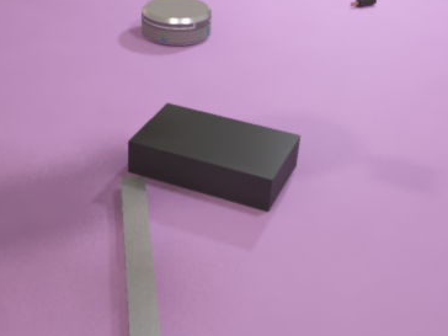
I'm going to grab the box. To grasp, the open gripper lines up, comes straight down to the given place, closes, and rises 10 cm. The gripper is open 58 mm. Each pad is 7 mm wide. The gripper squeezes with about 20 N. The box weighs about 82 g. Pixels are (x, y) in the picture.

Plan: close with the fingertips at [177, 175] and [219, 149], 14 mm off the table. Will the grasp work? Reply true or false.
false
